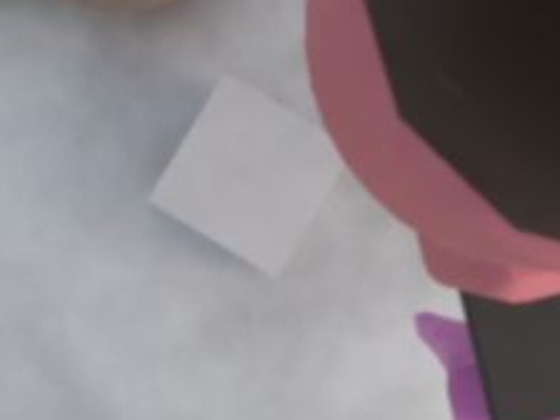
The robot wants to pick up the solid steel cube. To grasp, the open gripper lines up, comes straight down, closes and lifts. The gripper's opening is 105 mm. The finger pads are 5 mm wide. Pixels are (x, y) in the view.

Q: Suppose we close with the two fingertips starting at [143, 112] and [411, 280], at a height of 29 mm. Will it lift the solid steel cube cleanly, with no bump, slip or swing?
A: Yes
